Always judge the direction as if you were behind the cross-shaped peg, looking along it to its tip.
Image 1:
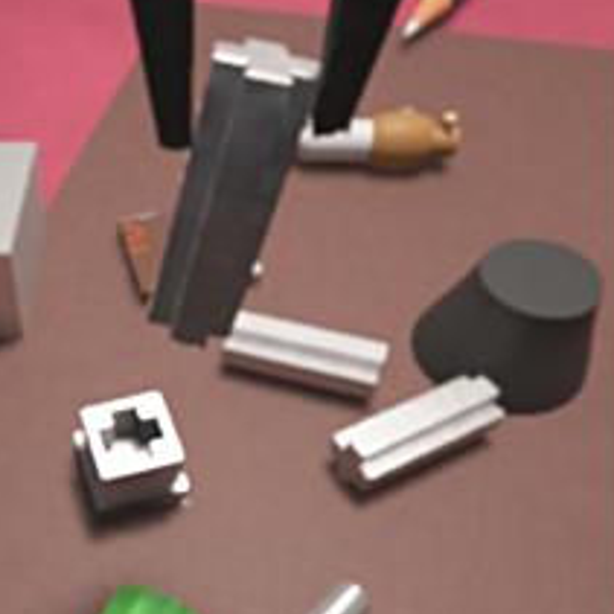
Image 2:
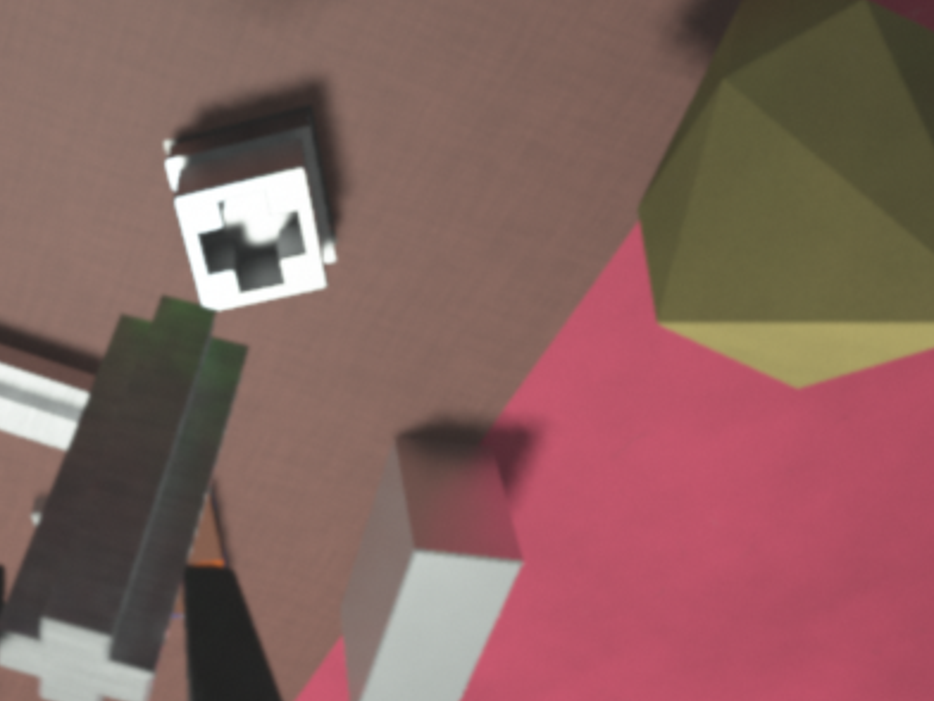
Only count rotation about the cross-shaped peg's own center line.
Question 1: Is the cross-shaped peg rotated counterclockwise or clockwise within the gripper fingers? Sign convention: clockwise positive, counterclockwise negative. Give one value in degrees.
5
